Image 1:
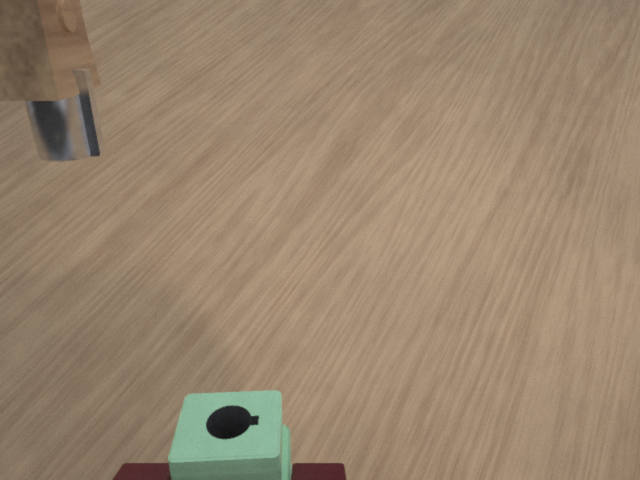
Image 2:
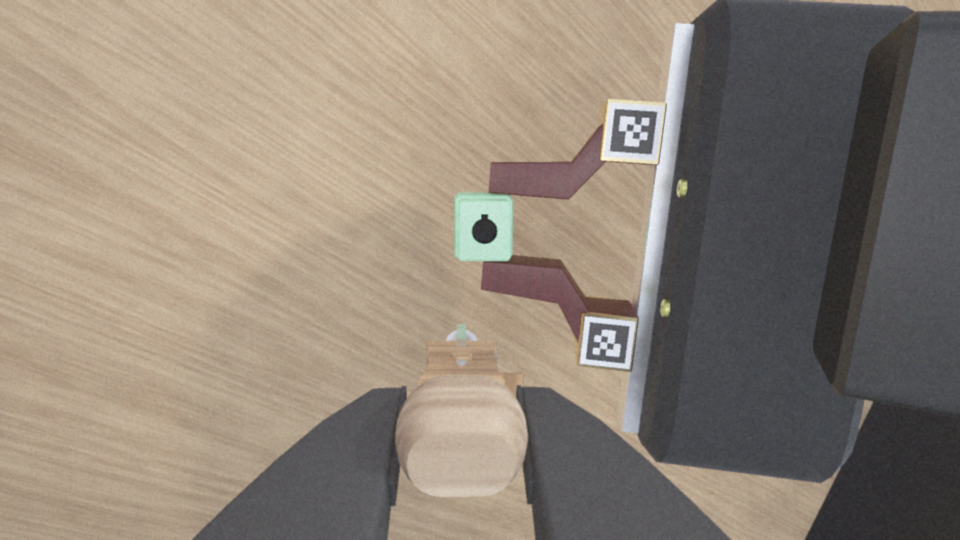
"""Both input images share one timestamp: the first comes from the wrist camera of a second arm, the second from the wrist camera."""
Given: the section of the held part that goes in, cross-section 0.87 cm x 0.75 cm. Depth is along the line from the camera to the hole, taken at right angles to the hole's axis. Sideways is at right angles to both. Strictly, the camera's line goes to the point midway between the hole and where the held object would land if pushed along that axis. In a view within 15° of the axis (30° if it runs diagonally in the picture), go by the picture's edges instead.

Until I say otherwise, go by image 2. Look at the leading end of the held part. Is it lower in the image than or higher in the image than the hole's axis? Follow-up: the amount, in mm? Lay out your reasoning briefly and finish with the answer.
Tip at [461, 345], hole at [484, 231]
Gap along the axis ≈ 45.0 mm
Pushed straight in, it lands at [461, 299]
Its miss has a component of 67.7 px toward the bottom of the picture
Scale that way ≈ 3.33 px/mm
Offset = 67.7 / 3.33 = 20.3 mm
So: 20.3 mm lower
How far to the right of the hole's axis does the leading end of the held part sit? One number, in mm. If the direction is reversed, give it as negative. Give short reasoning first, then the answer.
Tip at [461, 345], hole at [484, 231]
Gap along the axis ≈ 45.0 mm
Pushed straight in, it lands at [461, 299]
Its miss has a component of 23.1 px left
Scale that way ≈ 3.38 px/mm
Offset = 23.1 / 3.38 = 6.8 mm
So: -6.8
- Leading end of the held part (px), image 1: [67, 155]
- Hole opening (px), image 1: [229, 421]
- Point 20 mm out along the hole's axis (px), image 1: [219, 324]
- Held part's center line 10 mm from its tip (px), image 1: [51, 81]
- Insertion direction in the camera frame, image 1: [-0.01, 0.91, 0.41]
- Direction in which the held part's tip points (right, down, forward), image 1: [-0.01, 0.91, 0.41]
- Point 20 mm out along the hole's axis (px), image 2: [487, 240]
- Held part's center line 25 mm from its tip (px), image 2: [461, 387]
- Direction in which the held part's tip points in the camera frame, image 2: [-0.03, -0.18, 0.98]
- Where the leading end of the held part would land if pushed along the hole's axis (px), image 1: [119, 398]
